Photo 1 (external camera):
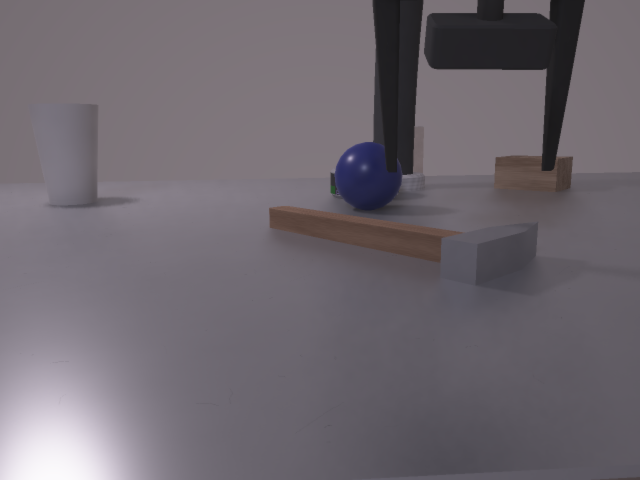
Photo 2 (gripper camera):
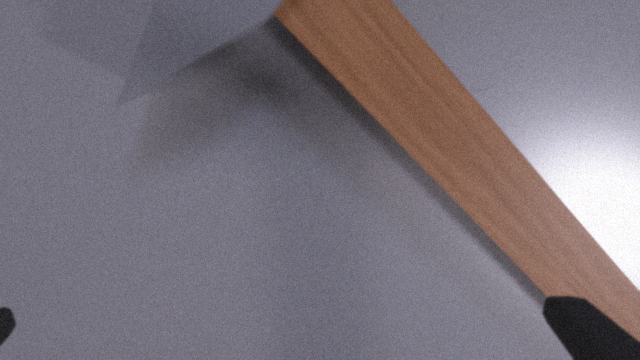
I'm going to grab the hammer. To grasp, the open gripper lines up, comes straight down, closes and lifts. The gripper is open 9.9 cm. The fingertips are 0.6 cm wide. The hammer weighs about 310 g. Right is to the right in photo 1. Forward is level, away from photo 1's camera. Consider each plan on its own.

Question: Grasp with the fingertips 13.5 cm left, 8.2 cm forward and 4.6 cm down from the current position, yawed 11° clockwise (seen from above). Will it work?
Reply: No.

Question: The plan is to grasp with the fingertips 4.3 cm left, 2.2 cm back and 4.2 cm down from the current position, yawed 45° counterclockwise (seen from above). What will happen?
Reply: It's held firmly, and lifts cleanly.

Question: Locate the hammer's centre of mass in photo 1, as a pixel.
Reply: (471, 248)

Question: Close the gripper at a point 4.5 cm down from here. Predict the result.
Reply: A finger hits the hammer on the way in.

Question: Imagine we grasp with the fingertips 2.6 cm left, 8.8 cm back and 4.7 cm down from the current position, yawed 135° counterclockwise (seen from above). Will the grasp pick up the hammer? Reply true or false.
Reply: true

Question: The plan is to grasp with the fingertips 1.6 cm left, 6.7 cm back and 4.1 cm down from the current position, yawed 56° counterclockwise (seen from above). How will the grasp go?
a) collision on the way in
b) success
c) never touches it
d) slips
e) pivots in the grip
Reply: b

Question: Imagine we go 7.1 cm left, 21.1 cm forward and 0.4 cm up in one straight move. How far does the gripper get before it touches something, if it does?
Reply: All the way

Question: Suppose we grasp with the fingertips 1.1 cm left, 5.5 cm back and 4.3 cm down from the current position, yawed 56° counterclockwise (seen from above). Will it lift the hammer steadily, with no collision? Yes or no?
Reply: Yes

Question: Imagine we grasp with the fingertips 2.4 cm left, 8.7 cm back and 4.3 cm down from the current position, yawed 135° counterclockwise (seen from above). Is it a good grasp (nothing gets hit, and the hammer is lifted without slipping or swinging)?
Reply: Yes

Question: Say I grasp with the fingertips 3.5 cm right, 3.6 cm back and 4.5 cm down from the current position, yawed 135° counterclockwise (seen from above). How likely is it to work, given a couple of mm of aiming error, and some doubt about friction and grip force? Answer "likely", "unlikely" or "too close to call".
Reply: too close to call
